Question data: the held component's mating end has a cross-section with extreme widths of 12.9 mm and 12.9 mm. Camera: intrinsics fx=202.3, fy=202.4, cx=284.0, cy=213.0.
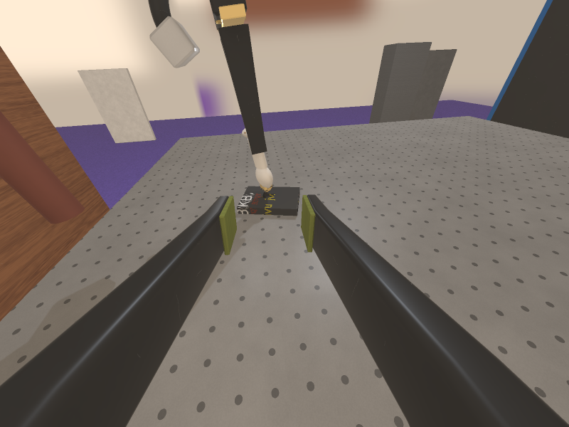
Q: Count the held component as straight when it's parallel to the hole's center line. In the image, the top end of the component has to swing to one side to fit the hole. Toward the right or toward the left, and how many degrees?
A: Toward the right, 8°

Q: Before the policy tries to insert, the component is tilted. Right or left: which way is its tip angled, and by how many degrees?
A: Right, 8 degrees

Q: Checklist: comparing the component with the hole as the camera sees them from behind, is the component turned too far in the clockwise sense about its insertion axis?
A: No

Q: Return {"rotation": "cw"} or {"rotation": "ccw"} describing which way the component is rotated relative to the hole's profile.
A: {"rotation": "ccw"}
